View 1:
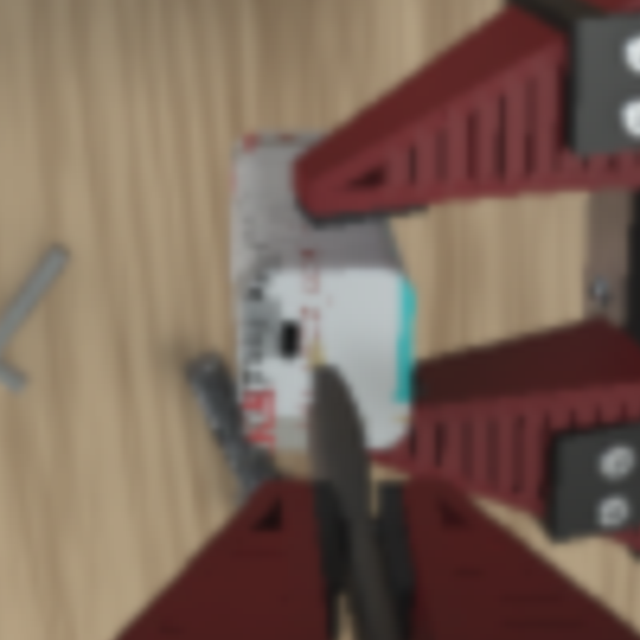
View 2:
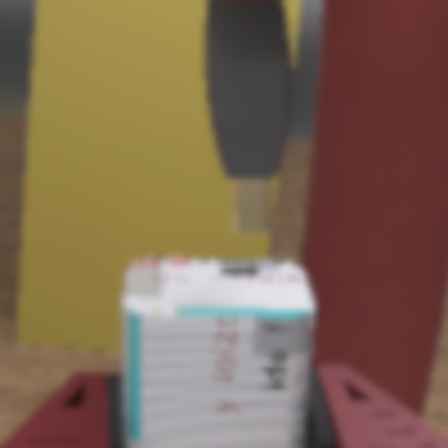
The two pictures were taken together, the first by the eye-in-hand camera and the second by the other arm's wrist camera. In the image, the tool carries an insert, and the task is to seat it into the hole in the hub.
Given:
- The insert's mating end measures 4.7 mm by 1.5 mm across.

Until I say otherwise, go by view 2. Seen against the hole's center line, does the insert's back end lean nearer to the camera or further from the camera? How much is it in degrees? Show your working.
If it were straight, the insert would be seen about 72° from end-on
It's seen about 70° from end-on
Its back end leans 72 - 70 = 2° nearer to the camera, so its tip points further from the camera
=> 2° nearer
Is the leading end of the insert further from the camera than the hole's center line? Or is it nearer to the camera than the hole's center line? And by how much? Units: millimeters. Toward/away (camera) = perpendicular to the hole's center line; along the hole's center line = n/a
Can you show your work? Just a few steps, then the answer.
View 2: tip at (252, 231), hole at (240, 271)
View 1: tip at (315, 355), hole at (289, 340)
Let g be the gap along the axis, d the offset away from view 2's camera, and s the offset to the right in view 2
s ≈ 1.4 mm
In view 2 it looks 5.2 mm out along the axis: 0.94 g + 0.34 d = 5.2
In view 1 it looks 2.5 mm across the axis (right is positive): -0.97 d + 0.23 s = 2.5
Solving: g = 6.3 mm, d = -2.2 mm
=> 2.2 mm nearer
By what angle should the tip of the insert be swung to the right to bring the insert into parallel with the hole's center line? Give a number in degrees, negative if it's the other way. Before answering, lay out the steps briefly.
Tip at (252, 231)
20 mm back along its center line: (248, 75)
If it were straight, that would be at (258, 74)
The difference has a component of 10.5 px to the left
At about 8.26 px/mm, that's 10.5 / 8.26 = 1.3 mm
Its back end leans asin(1.3 / 20) = 4° that way, so its tip points to the right
=> -4
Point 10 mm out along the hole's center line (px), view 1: (296, 381)
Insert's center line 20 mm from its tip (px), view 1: (337, 458)
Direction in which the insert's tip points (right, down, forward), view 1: [-0.08, -0.53, 0.85]
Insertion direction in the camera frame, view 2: [0.00, 0.93, 0.38]
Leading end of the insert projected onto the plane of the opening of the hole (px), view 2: (250, 278)
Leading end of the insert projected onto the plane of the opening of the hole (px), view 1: (310, 330)
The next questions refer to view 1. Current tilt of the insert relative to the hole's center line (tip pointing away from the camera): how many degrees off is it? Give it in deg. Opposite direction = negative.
-4
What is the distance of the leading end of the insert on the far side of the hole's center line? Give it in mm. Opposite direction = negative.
-0.8
